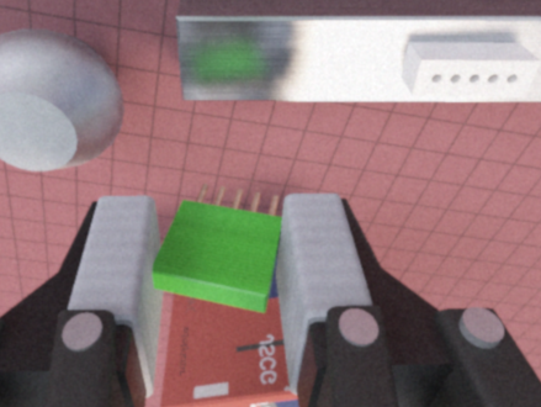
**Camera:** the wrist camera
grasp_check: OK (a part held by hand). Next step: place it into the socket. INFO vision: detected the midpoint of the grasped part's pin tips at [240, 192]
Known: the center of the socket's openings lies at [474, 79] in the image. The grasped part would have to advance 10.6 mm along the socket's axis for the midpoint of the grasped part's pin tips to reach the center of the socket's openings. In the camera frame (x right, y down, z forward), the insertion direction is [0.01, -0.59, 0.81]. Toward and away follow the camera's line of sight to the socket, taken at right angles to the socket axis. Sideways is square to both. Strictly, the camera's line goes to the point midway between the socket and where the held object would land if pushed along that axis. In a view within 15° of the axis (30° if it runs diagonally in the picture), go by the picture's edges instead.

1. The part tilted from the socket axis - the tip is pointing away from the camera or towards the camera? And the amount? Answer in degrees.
Away, 6°

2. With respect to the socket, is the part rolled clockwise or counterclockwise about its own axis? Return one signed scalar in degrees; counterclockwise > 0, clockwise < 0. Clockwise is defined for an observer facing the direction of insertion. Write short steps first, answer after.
Across its tip, its midline runs from [202, 185] to [279, 198]
Matched to the socket, that would run from [202, 185] to [279, 198]
So it's rolled about 0°
=> 0

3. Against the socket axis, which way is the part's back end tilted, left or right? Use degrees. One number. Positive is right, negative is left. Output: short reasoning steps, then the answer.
Tip at [240, 192]
20 mm back along its center line: [212, 275]
If it were straight, that would be at [241, 279]
The difference has a component of 24.4 px left
At about 5.91 px/mm, that's 24.4 / 5.91 = 4.1 mm
Its back end leans asin(4.1 / 20) = 12° that way, so its tip points right
=> -12

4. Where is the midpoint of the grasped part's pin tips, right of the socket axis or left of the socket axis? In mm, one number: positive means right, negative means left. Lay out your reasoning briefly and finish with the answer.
Tip at [240, 192], socket at [474, 79]
Gap along the axis ≈ 10.6 mm
Pushed straight in, it lands at [239, 157]
Its miss has a component of 246.8 px left
Scale that way ≈ 5.16 px/mm
Offset = 246.8 / 5.16 = 47.8 mm
=> -47.8

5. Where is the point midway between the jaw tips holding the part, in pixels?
[220, 239]

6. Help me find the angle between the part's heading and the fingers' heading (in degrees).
15°

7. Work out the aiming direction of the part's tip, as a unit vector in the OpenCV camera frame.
[0.25, -0.56, 0.79]

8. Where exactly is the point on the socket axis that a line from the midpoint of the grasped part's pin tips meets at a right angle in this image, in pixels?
[501, 110]

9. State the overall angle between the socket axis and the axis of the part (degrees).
13°
